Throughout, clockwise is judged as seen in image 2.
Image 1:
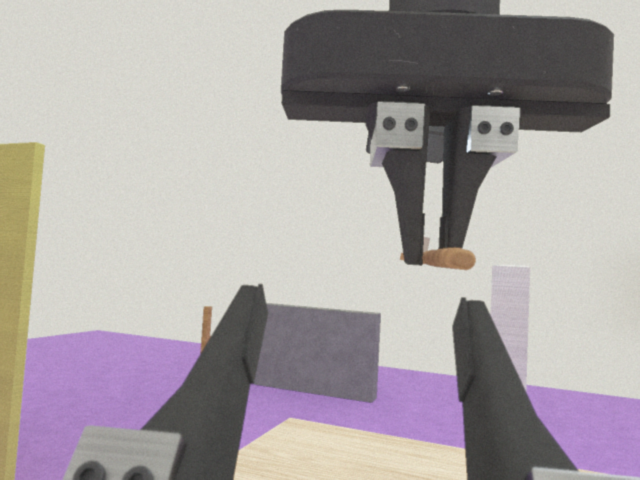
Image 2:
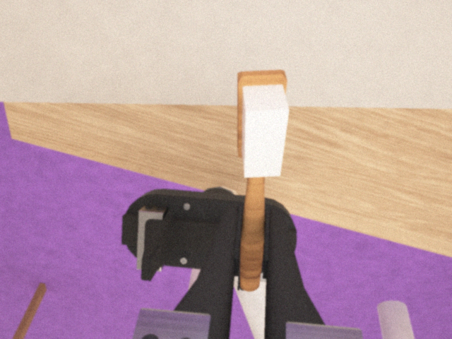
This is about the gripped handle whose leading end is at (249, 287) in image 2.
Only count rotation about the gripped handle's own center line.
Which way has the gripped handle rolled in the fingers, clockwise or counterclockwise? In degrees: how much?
Counterclockwise, 8.1°
